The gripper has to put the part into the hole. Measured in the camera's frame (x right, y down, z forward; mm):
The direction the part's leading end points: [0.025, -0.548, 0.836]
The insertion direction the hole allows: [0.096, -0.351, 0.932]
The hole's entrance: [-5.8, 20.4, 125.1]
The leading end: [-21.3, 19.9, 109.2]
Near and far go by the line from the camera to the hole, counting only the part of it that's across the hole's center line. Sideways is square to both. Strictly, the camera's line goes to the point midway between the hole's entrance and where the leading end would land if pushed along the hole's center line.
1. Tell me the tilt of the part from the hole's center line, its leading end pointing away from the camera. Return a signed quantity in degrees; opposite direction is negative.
-10
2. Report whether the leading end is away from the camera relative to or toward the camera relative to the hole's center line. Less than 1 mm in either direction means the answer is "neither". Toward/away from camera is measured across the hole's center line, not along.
neither
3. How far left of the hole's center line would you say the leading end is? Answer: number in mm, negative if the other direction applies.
+15.3
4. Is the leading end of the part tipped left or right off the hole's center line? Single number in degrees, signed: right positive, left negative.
-8
